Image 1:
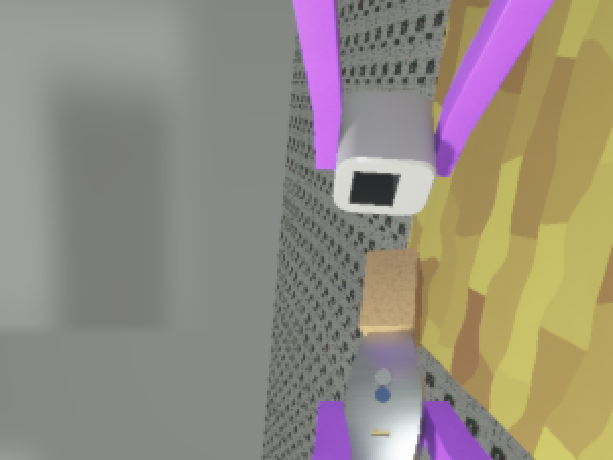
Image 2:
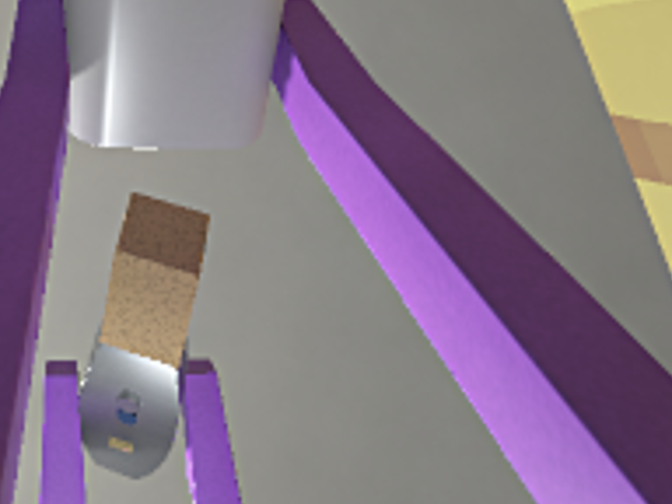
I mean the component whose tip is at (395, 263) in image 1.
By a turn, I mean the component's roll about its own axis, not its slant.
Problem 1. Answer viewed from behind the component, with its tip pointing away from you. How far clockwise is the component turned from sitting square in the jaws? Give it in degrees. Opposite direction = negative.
-17.4
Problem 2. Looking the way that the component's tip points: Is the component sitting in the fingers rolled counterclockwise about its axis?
Yes
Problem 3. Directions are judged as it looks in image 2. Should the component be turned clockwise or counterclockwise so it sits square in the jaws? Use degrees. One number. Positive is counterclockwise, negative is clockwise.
17.4
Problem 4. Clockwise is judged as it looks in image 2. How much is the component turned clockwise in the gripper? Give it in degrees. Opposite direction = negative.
17.4
